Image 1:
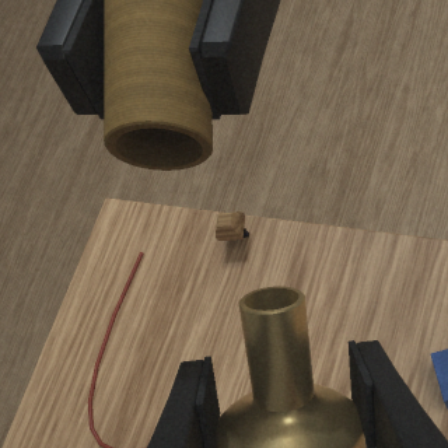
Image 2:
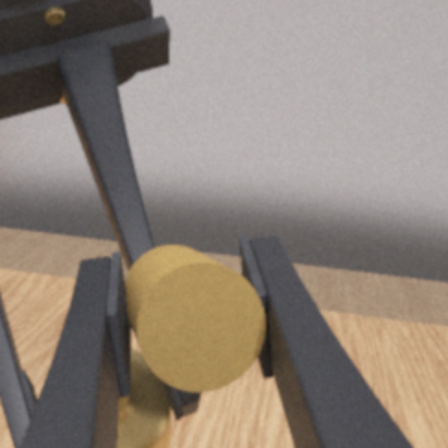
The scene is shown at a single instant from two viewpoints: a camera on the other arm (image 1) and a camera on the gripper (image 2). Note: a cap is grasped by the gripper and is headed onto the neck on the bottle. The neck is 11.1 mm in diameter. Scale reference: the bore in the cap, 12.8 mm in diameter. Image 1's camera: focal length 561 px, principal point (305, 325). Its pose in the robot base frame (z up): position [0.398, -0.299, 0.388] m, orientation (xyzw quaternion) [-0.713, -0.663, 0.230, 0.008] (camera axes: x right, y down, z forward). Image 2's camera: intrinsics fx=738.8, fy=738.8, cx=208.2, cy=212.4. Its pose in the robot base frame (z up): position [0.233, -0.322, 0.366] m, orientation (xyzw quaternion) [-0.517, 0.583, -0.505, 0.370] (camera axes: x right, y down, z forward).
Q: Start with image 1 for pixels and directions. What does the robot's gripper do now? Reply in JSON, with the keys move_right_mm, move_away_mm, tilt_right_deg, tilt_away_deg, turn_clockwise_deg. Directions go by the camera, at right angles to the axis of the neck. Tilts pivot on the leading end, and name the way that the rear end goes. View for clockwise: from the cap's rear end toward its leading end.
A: {"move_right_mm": 13.6, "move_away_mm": -4.6, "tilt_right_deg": -7, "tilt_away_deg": -34, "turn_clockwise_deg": 0}
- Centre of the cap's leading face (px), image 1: (159, 149)
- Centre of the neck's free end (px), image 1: (271, 298)
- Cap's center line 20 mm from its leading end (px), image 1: (158, 28)
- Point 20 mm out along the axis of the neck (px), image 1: (256, 177)
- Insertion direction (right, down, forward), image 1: [0.09, 0.89, 0.44]
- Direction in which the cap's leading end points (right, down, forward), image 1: [0.05, 0.99, -0.14]
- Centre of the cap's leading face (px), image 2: (172, 294)
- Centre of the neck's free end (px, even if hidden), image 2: (95, 360)
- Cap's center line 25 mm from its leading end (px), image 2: (196, 321)
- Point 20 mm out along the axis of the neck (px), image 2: (85, 316)
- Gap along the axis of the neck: 25.0 mm
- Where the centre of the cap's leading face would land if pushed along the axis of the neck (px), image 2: (171, 352)
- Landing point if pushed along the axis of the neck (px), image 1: (189, 300)
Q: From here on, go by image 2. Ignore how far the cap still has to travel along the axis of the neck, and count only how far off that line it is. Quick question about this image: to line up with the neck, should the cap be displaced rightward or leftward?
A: It should be displaced leftward.
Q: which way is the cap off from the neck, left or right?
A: right
